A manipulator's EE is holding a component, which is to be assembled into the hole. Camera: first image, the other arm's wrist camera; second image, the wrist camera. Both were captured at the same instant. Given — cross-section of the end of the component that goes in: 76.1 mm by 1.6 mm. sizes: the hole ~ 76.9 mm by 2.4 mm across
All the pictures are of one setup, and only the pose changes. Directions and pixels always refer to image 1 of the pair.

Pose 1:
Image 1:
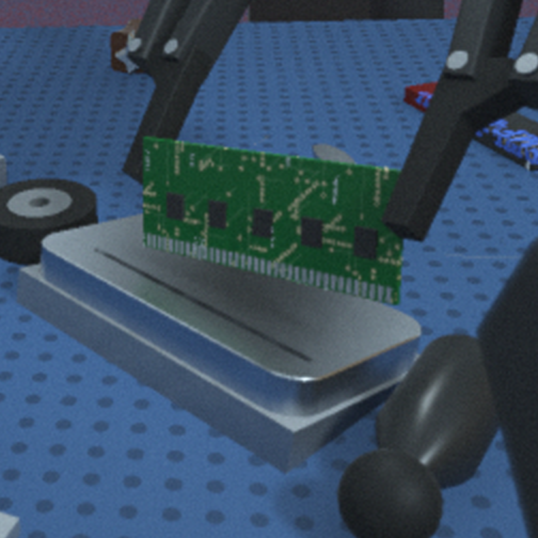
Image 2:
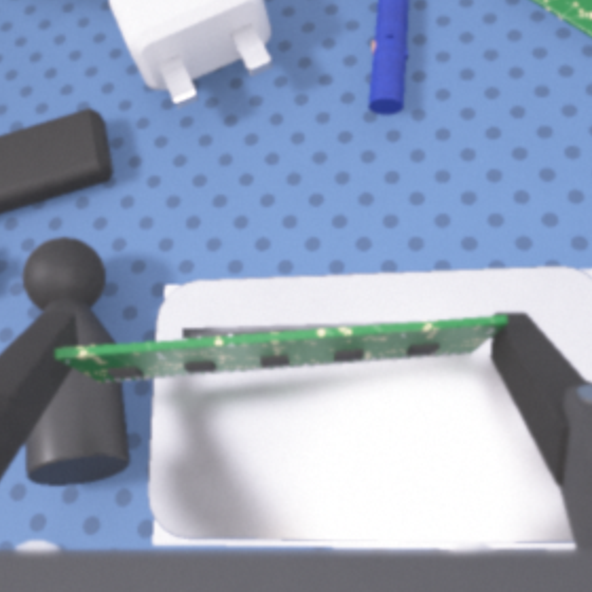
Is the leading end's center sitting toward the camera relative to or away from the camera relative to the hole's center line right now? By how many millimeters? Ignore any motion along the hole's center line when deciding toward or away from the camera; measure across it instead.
toward, 0.5 mm
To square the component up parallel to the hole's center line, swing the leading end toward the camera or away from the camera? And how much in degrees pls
away, 5°
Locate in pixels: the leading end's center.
(257,272)

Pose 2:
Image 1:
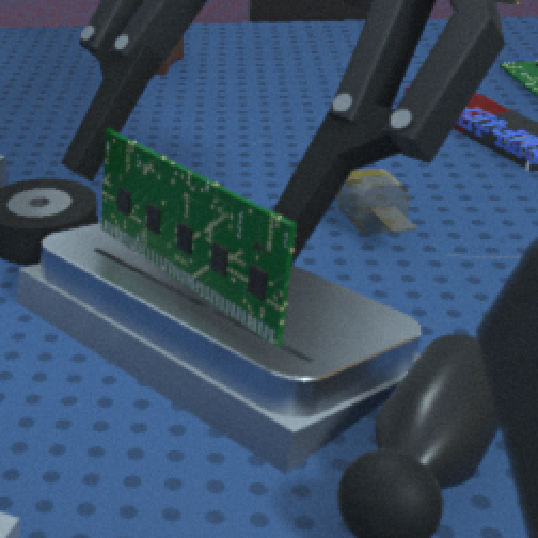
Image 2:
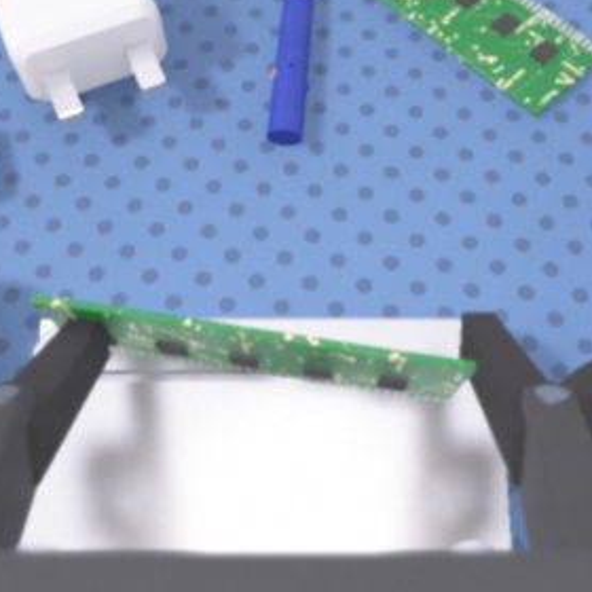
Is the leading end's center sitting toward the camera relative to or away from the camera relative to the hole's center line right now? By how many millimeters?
away, 2.1 mm
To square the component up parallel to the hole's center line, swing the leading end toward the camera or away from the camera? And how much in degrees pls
toward, 3°
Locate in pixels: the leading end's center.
(180,281)

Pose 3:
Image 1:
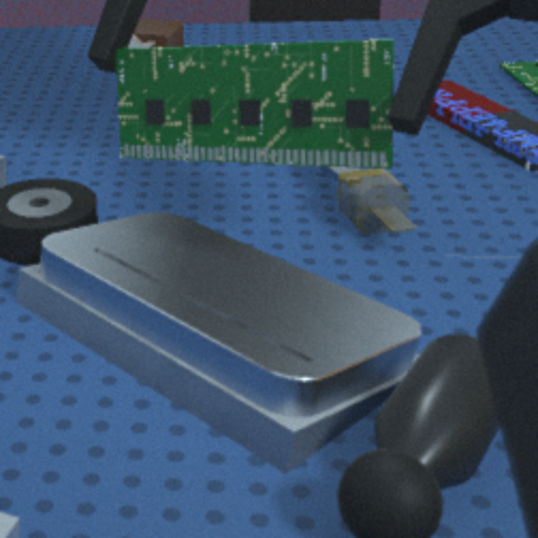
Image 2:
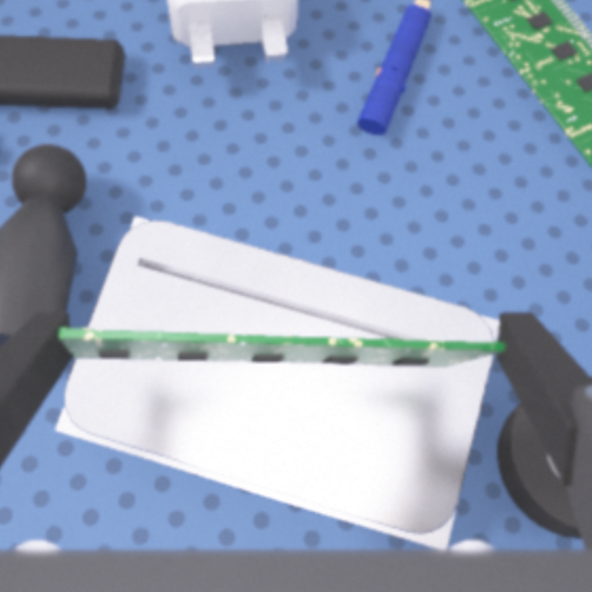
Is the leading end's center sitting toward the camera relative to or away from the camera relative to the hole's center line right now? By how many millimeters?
away, 17.5 mm
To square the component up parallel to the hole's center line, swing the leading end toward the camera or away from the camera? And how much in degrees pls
away, 7°
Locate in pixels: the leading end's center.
(245,162)

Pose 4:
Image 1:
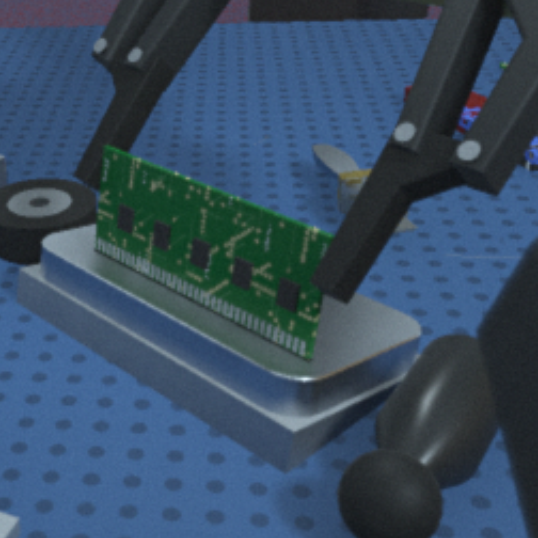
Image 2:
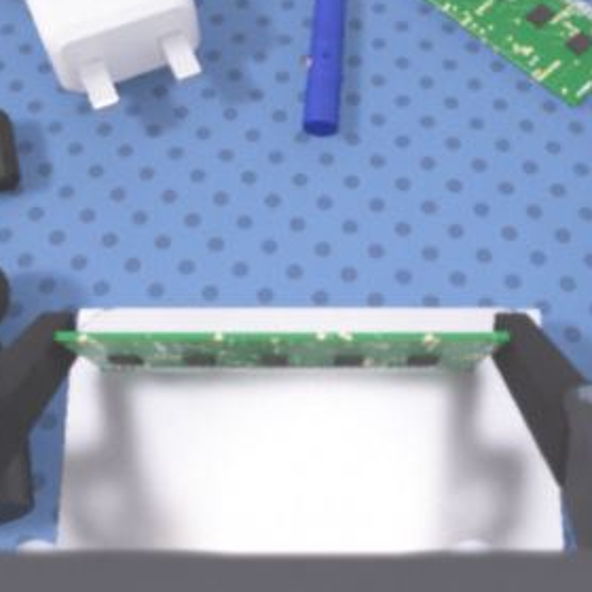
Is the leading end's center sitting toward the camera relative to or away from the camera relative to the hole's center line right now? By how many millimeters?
0.0 mm
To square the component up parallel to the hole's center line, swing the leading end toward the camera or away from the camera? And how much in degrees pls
0°
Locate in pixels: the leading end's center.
(191,297)

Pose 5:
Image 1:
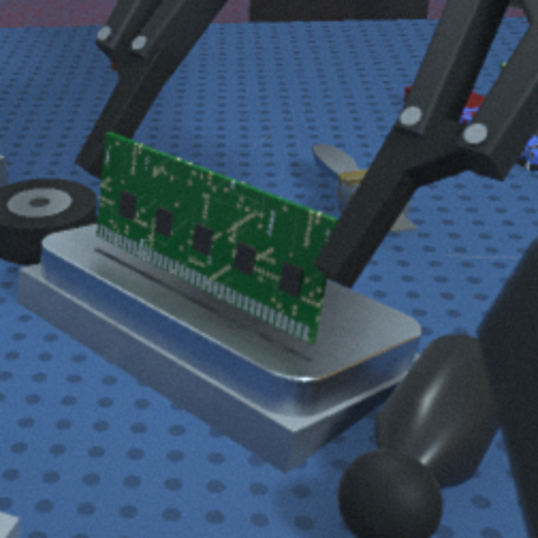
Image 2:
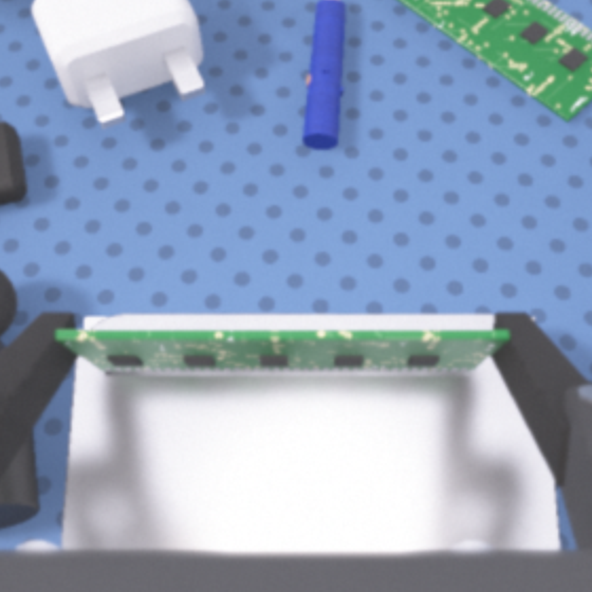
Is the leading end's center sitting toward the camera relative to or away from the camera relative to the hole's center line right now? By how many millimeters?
away, 0.1 mm
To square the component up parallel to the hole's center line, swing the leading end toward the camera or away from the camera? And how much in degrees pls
0°
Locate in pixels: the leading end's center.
(193,283)
